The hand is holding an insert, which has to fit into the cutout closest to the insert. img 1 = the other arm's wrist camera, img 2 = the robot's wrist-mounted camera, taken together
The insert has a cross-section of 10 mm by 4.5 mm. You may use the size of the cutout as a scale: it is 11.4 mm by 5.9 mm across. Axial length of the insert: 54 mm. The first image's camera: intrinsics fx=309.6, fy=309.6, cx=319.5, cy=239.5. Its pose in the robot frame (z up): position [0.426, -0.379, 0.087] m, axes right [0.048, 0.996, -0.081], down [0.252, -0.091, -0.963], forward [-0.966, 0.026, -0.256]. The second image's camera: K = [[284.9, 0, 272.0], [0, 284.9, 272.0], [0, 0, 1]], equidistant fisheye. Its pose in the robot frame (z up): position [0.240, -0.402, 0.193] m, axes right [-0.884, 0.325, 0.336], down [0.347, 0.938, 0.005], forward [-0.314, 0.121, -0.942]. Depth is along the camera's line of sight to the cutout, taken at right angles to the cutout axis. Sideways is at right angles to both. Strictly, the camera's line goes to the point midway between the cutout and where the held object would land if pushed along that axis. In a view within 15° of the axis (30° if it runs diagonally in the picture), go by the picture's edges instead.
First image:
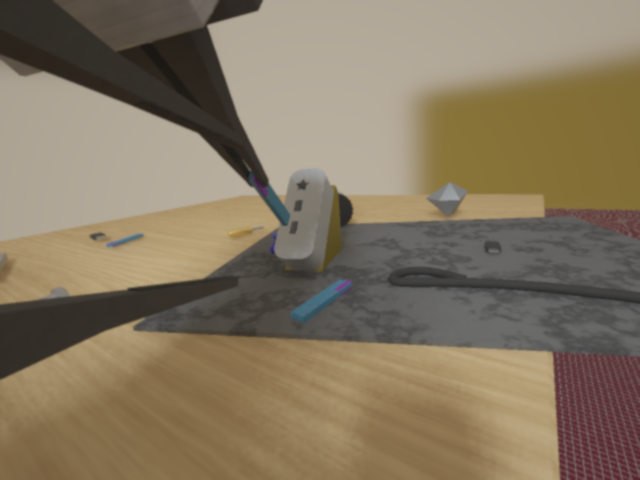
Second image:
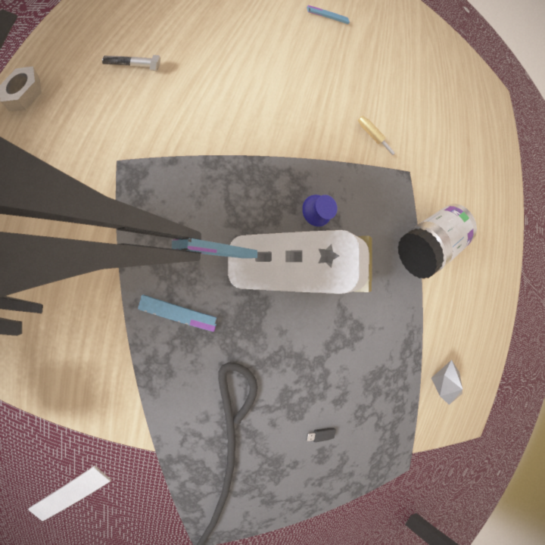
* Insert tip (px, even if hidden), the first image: (286, 220)
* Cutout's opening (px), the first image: (293, 227)
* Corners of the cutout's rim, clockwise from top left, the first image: (291, 220), (298, 220), (296, 234), (289, 234)
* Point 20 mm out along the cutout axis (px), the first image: (283, 214)
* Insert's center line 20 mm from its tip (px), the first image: (275, 204)
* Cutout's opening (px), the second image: (263, 256)
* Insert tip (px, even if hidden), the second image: (249, 254)
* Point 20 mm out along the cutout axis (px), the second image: (242, 254)
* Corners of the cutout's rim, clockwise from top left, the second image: (255, 251), (271, 251), (271, 261), (254, 261)
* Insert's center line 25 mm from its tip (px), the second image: (222, 250)
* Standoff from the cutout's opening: 12.7 mm
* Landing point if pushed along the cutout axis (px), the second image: (262, 255)
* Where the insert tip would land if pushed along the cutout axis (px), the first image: (293, 228)

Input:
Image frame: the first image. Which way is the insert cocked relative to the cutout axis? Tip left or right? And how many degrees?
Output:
2 degrees left

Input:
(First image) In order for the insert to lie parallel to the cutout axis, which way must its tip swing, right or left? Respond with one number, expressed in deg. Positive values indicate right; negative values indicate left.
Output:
+2

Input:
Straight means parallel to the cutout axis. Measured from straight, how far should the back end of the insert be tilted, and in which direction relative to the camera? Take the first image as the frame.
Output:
3°, toward the camera
